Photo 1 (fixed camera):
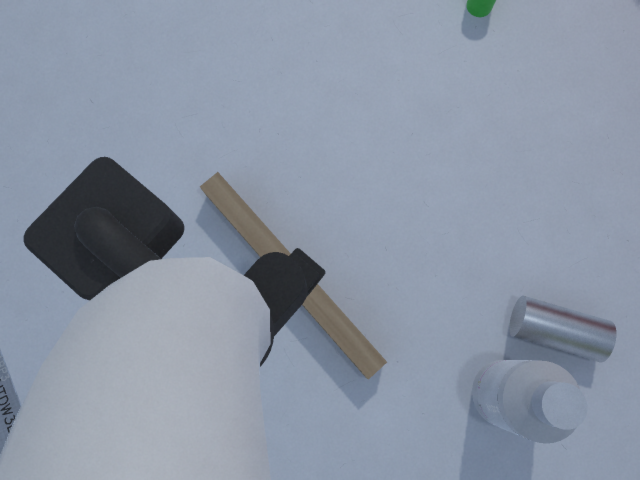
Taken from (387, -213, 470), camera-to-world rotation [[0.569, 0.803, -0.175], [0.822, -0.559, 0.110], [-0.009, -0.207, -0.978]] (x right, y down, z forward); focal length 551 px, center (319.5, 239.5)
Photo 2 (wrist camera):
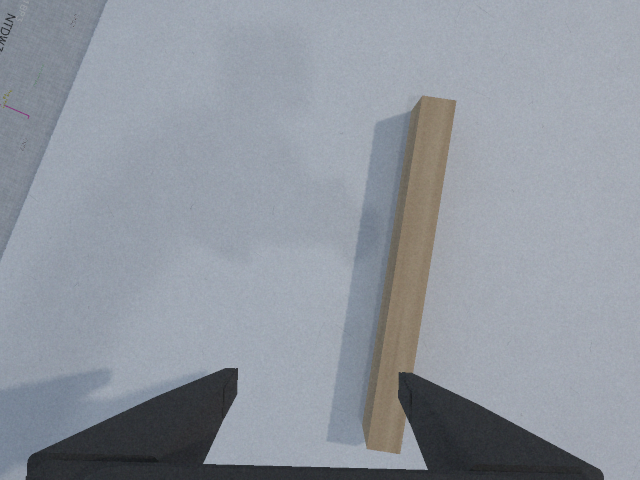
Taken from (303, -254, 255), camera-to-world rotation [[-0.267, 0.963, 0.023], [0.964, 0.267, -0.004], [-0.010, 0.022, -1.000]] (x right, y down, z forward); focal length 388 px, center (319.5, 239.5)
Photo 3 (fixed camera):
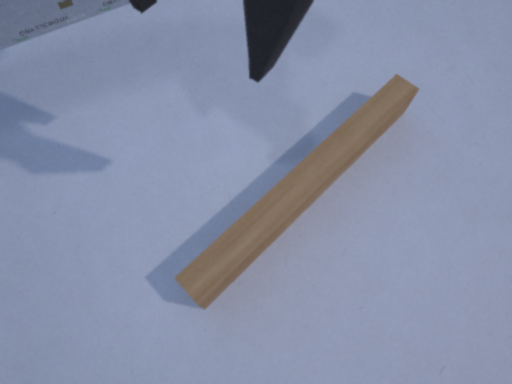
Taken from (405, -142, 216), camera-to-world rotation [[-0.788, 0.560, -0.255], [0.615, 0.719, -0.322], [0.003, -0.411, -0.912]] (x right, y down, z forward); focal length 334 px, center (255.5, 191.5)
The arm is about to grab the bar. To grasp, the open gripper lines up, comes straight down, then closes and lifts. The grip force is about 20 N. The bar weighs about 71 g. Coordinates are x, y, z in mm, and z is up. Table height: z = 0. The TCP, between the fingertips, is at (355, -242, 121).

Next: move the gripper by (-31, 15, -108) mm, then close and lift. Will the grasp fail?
Yes

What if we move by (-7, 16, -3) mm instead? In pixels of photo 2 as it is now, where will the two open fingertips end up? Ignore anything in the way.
(288, 371) and (445, 375)

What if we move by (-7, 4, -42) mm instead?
(269, 333) and (392, 336)

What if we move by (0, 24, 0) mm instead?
(303, 399) and (464, 403)

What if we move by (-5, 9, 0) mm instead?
(266, 374) and (427, 378)
